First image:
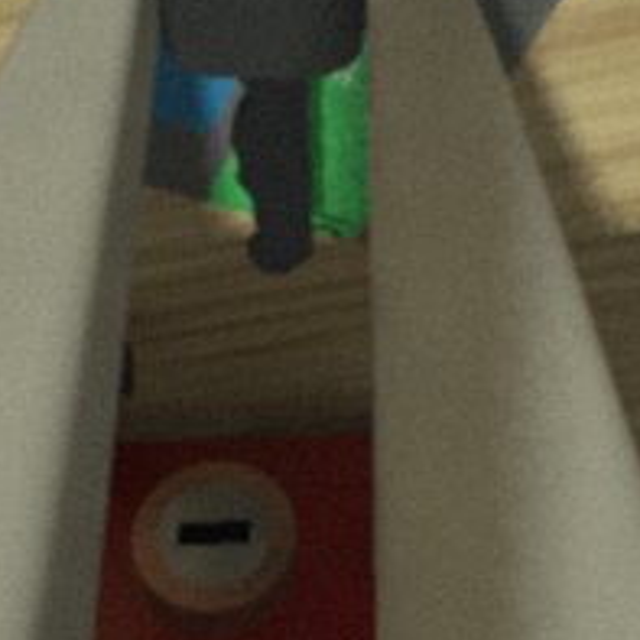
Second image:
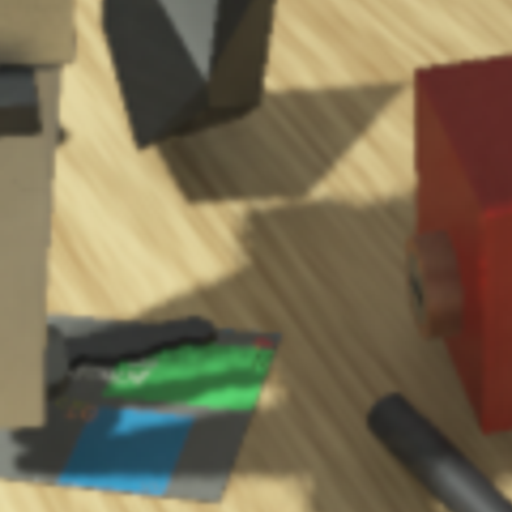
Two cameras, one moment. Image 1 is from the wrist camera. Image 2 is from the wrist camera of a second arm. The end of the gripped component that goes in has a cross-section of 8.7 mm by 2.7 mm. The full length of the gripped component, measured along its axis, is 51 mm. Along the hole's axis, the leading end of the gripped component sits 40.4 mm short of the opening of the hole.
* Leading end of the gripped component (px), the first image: (276, 265)
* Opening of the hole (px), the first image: (214, 533)
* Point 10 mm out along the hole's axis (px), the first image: (209, 488)
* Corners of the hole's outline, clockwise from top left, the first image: (178, 522), (251, 519), (250, 544), (176, 546)
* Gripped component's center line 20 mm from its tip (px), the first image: (270, 141)
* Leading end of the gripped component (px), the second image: (215, 330)
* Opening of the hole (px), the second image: (416, 288)
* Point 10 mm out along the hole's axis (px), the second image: (368, 296)
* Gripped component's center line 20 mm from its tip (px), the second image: (119, 347)
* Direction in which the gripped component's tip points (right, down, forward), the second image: [0.98, -0.19, 0.11]
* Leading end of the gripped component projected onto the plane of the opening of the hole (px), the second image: (406, 298)
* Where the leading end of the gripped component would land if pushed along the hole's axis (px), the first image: (285, 468)
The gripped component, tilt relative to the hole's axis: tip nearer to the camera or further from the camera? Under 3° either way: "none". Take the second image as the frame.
none
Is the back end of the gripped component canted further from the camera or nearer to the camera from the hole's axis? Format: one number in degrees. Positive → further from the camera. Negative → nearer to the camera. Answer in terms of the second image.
0
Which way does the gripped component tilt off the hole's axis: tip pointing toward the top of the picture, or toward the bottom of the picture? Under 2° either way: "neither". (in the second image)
neither
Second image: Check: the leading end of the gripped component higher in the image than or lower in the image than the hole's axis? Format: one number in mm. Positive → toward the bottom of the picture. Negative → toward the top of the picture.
+2
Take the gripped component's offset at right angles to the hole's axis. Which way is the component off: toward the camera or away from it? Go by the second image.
Away from the camera, 13 mm.
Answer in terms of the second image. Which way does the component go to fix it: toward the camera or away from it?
Toward the camera, 13 mm.
